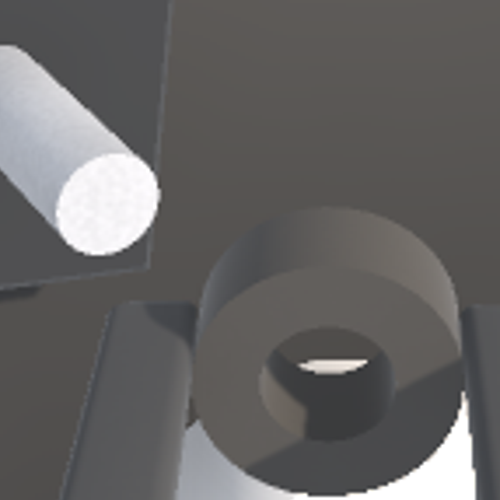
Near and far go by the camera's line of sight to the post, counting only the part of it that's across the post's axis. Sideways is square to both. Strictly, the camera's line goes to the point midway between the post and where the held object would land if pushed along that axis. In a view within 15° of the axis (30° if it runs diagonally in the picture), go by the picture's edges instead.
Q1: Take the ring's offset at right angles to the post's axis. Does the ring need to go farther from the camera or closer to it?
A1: Closer to the camera, by 5.1 mm.
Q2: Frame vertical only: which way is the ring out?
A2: Toward the top
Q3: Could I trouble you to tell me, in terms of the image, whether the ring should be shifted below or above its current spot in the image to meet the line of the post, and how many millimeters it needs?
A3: Below, 5.7 mm
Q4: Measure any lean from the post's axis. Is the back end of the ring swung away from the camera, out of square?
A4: No
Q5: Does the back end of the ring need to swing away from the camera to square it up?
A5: Yes
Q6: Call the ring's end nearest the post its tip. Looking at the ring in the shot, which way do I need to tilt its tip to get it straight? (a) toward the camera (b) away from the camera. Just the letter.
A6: a
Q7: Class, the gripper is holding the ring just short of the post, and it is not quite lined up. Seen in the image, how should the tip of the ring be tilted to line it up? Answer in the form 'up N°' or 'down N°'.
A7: down 23.7°
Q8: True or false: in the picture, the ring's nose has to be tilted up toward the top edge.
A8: False
